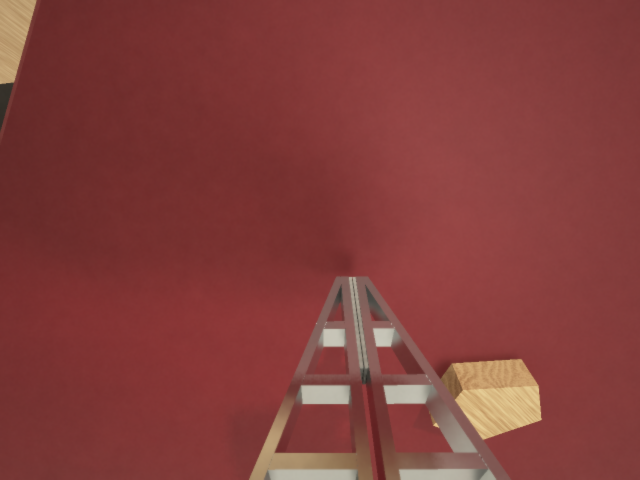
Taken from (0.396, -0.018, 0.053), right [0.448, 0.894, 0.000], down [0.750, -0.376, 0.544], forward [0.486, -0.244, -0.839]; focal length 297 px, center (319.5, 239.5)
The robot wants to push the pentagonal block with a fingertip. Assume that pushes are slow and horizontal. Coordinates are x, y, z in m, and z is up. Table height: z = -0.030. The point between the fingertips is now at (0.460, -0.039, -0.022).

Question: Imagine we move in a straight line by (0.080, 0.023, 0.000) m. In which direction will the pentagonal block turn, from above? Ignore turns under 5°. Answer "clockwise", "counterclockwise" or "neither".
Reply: neither

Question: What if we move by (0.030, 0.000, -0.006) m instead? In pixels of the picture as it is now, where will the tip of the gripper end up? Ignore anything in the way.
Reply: (379, 325)

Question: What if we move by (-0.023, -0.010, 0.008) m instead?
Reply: (289, 261)

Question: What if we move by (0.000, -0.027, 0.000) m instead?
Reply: (282, 309)
